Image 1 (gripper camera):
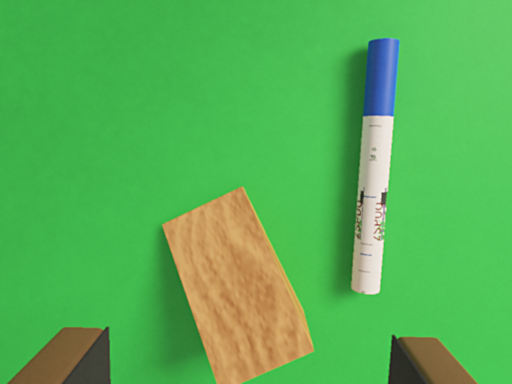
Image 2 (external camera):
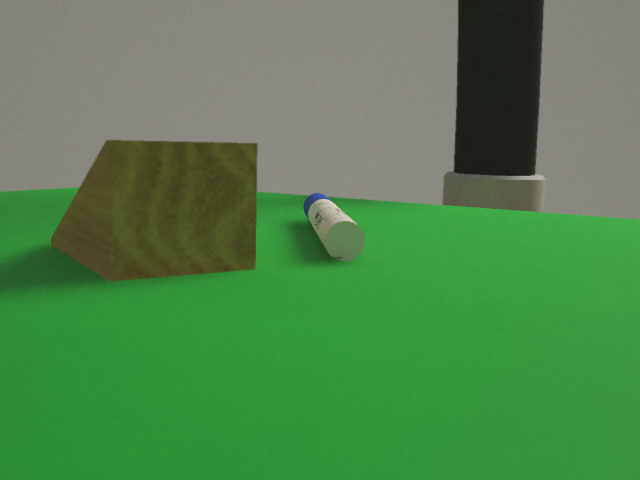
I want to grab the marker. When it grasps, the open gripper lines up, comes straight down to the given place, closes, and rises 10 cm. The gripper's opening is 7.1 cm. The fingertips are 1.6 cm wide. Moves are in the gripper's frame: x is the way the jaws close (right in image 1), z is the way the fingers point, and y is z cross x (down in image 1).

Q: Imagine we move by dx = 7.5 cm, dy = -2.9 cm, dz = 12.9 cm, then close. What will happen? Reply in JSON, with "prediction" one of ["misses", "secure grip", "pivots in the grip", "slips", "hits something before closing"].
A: {"prediction": "secure grip"}

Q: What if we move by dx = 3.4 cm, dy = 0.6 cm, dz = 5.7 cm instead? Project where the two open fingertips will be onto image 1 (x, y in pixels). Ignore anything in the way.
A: (249, 292) and (426, 297)

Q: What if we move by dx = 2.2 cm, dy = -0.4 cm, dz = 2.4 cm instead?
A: (208, 303) and (435, 310)
